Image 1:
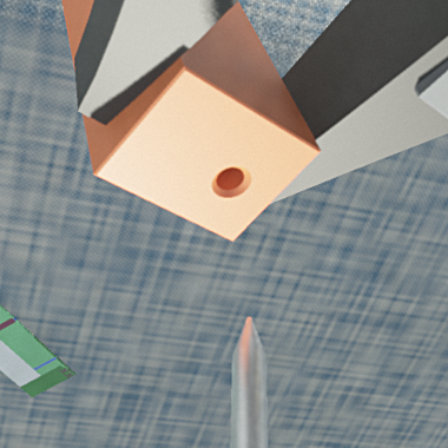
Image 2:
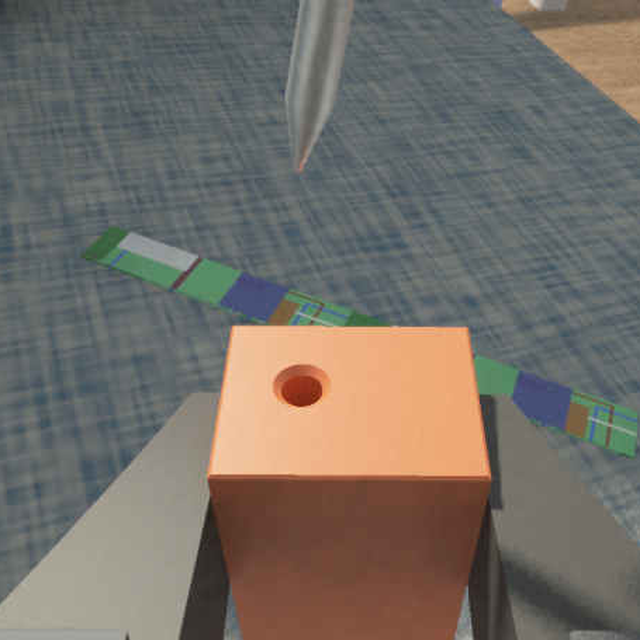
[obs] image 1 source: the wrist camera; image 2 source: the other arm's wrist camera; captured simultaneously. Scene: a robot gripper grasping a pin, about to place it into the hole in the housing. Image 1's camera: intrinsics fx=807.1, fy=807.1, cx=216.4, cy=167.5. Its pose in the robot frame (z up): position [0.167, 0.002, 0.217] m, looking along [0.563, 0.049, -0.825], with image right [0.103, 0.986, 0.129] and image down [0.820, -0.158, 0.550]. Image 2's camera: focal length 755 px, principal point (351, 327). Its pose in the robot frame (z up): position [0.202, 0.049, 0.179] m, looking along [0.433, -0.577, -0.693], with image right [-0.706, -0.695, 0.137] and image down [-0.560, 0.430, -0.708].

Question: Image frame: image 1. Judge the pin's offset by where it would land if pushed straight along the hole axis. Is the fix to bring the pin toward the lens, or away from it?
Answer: Toward the lens, 2.5 mm.

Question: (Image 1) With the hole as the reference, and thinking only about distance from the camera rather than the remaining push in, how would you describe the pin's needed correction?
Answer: Closer to the camera

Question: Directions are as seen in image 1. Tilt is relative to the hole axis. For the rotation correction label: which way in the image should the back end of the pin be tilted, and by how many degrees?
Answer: Right, 15°

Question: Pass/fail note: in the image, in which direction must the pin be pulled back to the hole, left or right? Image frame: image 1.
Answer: Right

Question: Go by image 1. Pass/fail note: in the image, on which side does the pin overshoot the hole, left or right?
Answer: Left
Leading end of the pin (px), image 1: (249, 318)
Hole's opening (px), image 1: (231, 182)
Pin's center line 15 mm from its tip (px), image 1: (249, 419)
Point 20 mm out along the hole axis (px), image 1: (269, 277)
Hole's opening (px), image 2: (301, 385)
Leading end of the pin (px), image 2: (297, 170)
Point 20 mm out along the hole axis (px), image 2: (292, 232)
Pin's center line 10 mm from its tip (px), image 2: (317, 56)
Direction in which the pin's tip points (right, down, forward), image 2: [-0.20, 0.81, 0.55]
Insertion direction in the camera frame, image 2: [-0.01, 0.71, 0.70]
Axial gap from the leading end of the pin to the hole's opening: 23.1 mm
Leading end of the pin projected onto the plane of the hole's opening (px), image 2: (306, 352)
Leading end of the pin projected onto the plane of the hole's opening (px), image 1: (209, 203)

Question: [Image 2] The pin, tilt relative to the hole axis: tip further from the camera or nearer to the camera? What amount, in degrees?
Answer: Nearer, 9 degrees

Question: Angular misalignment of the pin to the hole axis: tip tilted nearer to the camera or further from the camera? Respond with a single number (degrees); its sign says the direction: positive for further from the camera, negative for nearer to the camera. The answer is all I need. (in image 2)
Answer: -9
